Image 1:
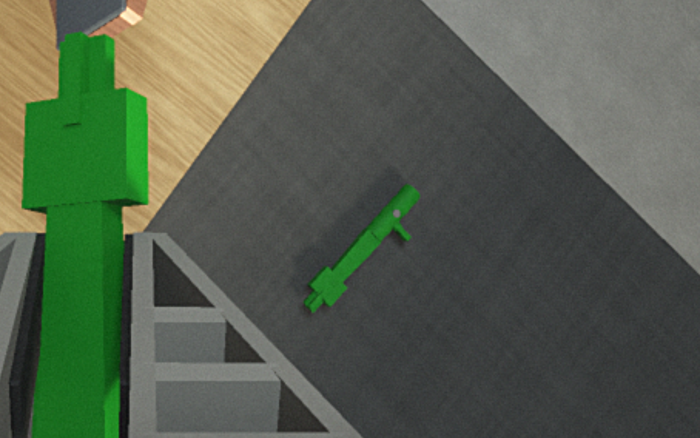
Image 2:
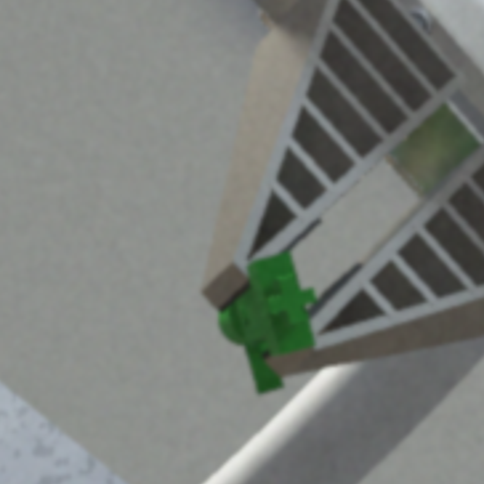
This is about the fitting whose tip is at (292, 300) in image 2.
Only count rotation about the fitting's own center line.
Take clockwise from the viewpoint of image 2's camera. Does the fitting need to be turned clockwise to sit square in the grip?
no

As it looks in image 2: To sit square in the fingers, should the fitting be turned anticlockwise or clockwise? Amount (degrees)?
anticlockwise, 28°

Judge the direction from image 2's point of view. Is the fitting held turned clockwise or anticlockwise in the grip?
clockwise

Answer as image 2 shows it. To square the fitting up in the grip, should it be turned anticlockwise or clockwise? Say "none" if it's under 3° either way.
anticlockwise
